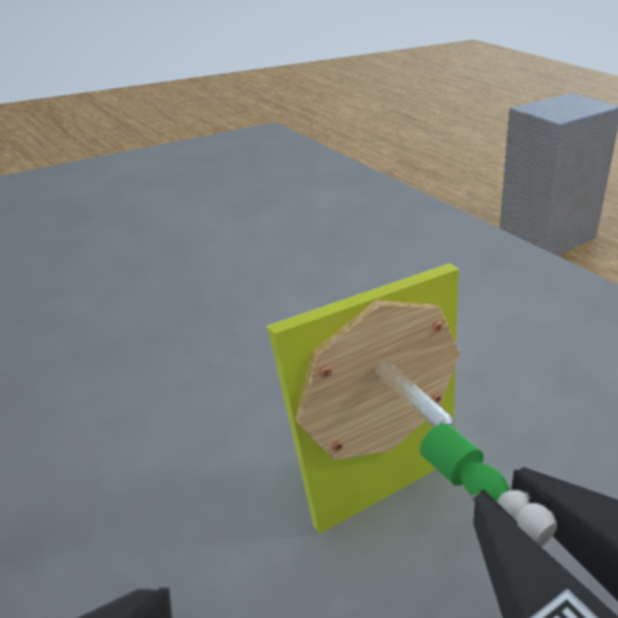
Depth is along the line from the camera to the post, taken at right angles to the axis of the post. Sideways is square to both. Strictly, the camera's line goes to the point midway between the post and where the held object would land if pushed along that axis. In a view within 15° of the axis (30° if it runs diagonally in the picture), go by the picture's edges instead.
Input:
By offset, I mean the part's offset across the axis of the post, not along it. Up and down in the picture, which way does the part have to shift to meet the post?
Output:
Up
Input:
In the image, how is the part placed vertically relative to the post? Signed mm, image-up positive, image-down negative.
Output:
-7.0 mm
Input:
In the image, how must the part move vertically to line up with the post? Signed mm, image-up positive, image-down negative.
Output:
+7.0 mm
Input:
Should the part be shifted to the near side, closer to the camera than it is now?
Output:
No
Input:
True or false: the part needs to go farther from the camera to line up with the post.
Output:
True
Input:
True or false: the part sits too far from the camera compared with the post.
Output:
False
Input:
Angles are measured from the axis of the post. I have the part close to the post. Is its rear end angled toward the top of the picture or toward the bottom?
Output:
Top
